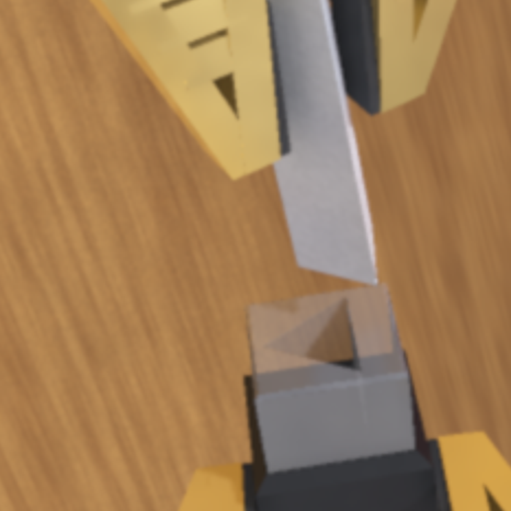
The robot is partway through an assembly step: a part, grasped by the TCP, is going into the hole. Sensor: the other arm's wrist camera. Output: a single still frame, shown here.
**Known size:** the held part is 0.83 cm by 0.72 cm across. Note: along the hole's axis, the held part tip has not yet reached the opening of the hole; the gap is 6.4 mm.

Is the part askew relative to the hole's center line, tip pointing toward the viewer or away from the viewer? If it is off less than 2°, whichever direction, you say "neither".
neither

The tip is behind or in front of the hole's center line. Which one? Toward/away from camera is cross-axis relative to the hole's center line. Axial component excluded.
Behind

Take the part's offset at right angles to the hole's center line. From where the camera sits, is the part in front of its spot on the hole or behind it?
behind

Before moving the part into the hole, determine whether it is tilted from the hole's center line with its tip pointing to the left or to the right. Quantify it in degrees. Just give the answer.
Right, 4°

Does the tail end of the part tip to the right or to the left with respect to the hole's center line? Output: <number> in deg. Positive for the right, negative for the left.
-4

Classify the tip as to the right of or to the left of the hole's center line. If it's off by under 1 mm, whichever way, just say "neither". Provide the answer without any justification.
Right

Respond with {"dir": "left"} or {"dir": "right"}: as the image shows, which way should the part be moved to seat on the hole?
{"dir": "left"}

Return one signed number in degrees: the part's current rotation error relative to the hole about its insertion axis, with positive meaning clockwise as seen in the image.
5

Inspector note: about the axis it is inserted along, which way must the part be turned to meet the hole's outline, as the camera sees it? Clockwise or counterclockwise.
counterclockwise
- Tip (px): (349, 259)
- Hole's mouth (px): (323, 337)
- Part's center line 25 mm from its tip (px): (302, 40)
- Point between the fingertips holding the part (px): (315, 121)
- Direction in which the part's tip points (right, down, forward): [0.17, 0.79, 0.59]
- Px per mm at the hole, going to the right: 10.6
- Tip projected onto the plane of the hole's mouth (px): (354, 309)
